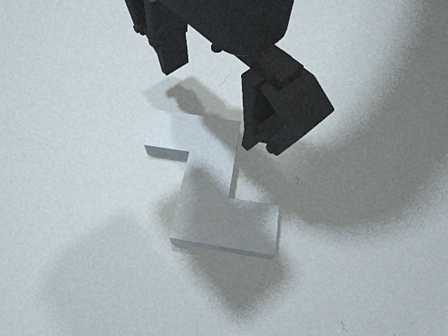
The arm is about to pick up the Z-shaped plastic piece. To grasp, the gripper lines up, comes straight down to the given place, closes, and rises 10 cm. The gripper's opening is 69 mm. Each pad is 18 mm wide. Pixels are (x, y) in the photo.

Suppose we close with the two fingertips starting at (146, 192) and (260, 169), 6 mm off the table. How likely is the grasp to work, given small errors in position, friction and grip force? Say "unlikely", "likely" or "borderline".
likely
